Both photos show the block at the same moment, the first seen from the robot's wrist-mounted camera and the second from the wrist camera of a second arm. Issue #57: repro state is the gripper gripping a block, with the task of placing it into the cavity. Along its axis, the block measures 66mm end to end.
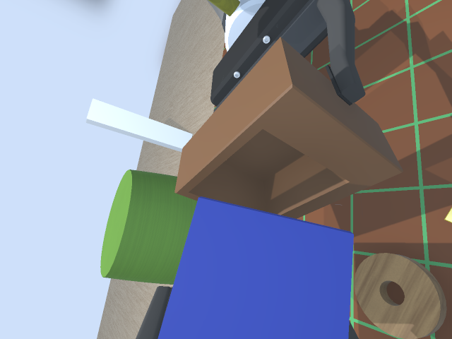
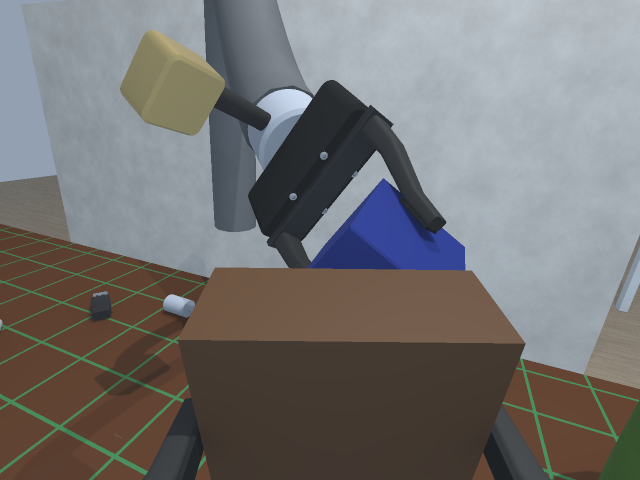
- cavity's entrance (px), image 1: (265, 187)
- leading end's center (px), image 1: (263, 223)
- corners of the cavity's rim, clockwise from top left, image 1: (188, 192), (262, 128), (349, 181), (266, 221)
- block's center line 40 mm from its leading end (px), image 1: (246, 316)
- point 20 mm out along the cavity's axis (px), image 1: (268, 223)
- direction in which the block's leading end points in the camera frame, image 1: [0.23, -0.91, 0.34]
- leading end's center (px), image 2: (361, 313)
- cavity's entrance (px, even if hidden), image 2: (357, 346)
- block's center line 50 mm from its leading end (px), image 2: (384, 257)
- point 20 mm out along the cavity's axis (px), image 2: (353, 312)
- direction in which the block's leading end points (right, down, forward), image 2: [-0.35, 0.43, -0.83]
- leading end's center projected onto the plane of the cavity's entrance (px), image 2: (367, 346)
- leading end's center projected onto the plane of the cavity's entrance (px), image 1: (260, 190)

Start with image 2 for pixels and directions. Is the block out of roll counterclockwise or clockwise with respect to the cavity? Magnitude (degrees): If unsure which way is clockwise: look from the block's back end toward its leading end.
counterclockwise, 34°

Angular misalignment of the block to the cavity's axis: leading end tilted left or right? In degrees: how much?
left, 20°

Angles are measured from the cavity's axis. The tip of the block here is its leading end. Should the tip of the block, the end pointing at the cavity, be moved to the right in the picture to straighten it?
Yes

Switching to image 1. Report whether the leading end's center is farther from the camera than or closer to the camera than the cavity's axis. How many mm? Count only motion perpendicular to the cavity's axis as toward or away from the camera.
farther, 2.5 mm

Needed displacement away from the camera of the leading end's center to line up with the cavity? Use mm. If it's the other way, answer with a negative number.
-2.5
